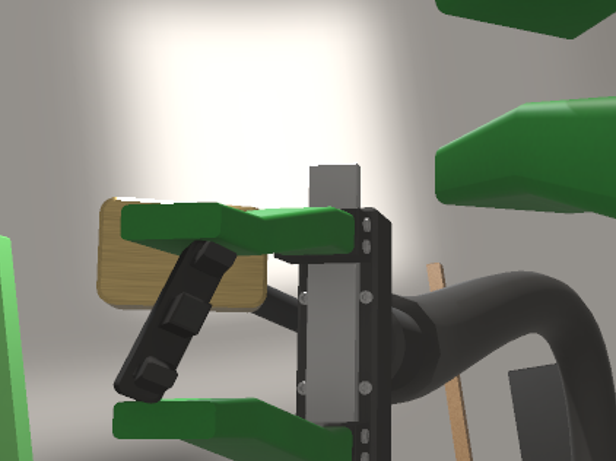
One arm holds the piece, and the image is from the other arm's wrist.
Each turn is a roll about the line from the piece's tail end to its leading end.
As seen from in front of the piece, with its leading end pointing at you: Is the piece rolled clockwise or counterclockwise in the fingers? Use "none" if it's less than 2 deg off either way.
Clockwise
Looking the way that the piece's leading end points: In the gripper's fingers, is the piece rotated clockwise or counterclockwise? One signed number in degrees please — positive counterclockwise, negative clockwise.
23
